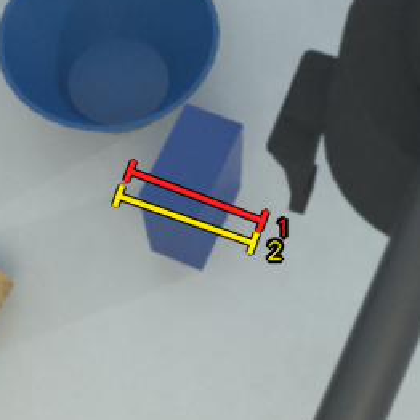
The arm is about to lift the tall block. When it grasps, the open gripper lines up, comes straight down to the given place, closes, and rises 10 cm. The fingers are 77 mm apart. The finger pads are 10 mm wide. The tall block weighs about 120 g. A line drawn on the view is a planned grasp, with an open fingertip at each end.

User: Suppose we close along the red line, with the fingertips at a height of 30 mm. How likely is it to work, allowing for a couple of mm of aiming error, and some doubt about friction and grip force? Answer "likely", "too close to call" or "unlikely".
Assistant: likely
